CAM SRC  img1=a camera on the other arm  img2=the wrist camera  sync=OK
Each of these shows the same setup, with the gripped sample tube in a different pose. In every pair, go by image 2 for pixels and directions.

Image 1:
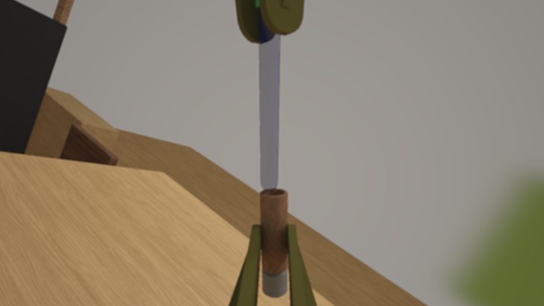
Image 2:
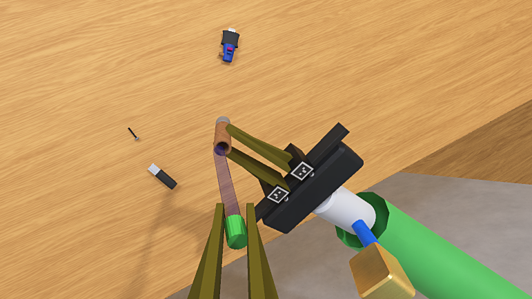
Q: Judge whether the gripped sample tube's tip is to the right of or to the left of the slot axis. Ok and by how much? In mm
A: Left, 3.3 mm

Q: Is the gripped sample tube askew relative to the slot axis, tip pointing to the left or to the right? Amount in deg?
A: Left, 8°

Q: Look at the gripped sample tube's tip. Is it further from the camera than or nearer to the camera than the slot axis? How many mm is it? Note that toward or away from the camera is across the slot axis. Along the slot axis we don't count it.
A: Further, 0.5 mm
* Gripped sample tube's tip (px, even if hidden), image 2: [218, 148]
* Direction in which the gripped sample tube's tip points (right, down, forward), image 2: [-0.15, -0.53, 0.84]

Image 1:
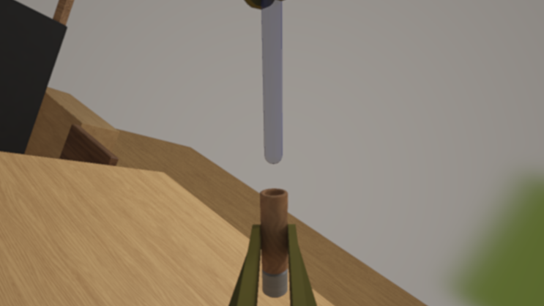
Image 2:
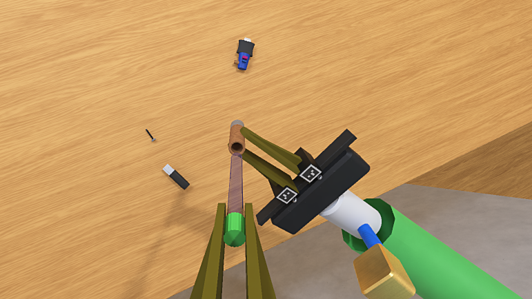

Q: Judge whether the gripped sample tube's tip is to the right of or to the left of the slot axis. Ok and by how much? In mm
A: 0.0 mm

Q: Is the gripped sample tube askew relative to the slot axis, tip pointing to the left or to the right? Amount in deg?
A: 0°

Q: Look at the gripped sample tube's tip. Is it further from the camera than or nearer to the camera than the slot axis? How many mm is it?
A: 0.0 mm
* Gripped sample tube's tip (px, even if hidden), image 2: [236, 155]
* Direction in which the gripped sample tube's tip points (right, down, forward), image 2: [0.02, -0.45, 0.89]
